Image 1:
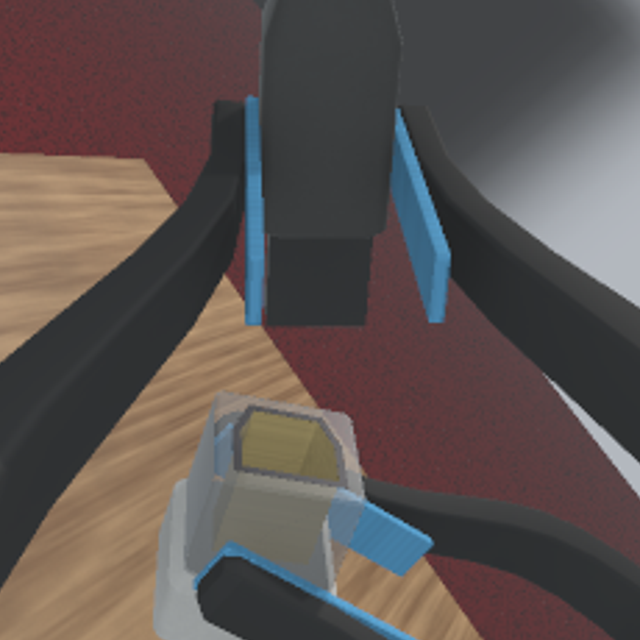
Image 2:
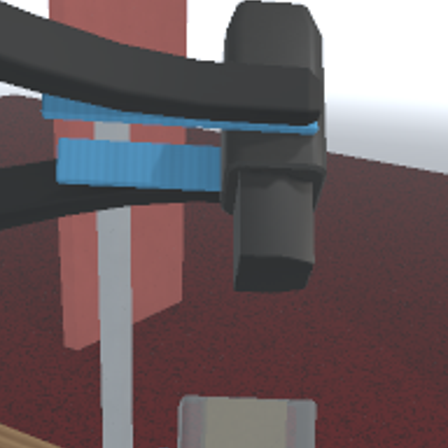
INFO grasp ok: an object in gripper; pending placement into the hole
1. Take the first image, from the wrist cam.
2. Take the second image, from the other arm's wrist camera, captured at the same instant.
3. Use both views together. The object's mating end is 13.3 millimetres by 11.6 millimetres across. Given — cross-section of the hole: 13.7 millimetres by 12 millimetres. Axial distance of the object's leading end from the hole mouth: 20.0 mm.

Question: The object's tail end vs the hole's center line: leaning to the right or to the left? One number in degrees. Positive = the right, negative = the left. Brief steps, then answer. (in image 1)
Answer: Tip at (313, 303)
30 mm back along its center line: (325, 102)
If it were straight, that would be at (381, 109)
The difference has a component of 54.4 px to the left
At about 7.71 px/mm, that's 54.4 / 7.71 = 7.1 mm
Its tail end leans asin(7.1 / 30) = 14° that way, so its tip points to the right
Answer: -14
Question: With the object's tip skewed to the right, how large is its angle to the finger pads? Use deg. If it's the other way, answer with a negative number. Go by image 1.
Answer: 0
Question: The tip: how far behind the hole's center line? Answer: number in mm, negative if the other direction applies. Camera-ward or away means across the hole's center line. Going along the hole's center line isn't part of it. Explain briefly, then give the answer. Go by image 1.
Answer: Image 1: tip at (313, 303), hole at (288, 444)
Image 2: tip at (273, 276), hole at (243, 401)
Let g be the gap along the axis, d the offset away from image 1's camera, and s the offset to the right in image 1
s ≈ -3.4 mm
In image 1 it looks 18.2 mm out along the axis: 0.81 g + 0.59 d + 0.01 s = 18.2
In image 2 it looks 4.0 mm across the axis (right is positive): 0.98 d - 0.18 s = 4.0
Solving: g = 20.0 mm, d = 3.5 mm
Answer: 3.5
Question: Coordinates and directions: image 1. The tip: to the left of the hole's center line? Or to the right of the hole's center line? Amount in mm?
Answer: 3.4 mm left
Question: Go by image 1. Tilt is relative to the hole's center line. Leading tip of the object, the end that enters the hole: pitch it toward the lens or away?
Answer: Toward the lens
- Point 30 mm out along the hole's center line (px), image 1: (355, 260)
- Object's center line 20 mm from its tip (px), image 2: (271, 164)
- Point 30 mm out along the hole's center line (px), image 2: (250, 207)
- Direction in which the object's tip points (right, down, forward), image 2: [0.01, 0.96, -0.27]
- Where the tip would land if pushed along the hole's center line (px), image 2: (269, 402)
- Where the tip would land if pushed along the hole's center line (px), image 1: (271, 421)
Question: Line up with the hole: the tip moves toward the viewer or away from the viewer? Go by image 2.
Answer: Toward
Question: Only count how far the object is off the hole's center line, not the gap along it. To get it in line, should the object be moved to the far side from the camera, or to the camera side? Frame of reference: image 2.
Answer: To the camera side, 2.8 mm.
